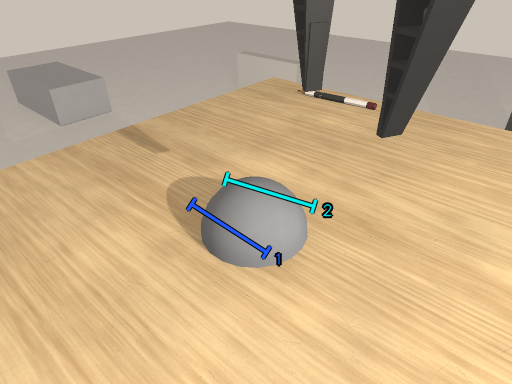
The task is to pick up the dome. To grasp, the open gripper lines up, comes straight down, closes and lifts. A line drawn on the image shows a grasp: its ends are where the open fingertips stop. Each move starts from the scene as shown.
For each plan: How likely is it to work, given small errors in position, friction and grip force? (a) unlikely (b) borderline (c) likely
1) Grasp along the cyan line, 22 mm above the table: a
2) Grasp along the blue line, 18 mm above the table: a
